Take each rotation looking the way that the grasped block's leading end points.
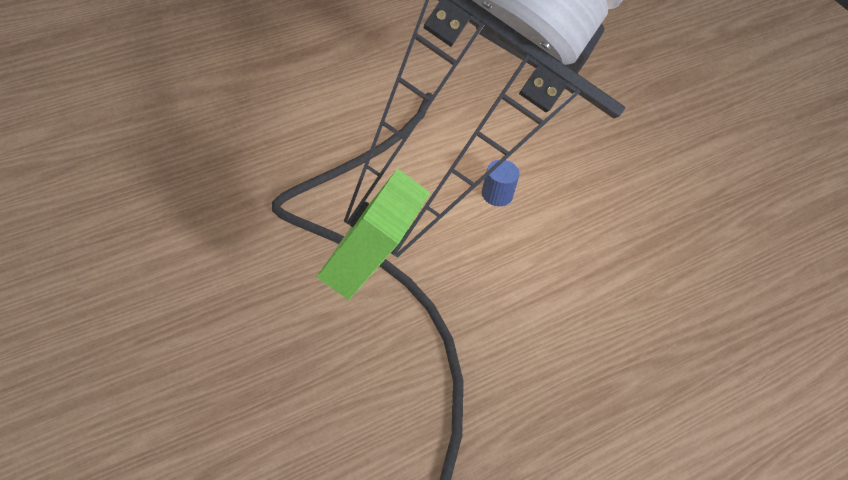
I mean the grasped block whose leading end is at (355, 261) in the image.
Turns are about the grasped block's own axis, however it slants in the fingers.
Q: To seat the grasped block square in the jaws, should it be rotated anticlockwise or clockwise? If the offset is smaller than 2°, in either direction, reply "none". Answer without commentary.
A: Clockwise
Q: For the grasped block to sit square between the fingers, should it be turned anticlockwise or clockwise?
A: Clockwise
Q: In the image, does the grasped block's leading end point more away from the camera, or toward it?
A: Toward
